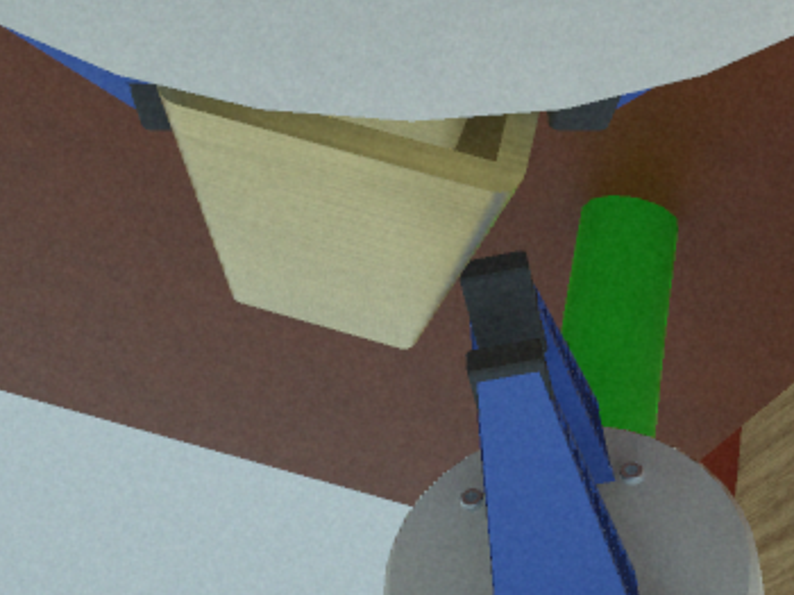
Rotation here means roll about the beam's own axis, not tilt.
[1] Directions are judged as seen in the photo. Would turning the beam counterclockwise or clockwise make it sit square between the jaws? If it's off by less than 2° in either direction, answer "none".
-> Counterclockwise
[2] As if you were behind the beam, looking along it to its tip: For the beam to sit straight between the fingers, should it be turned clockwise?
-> No
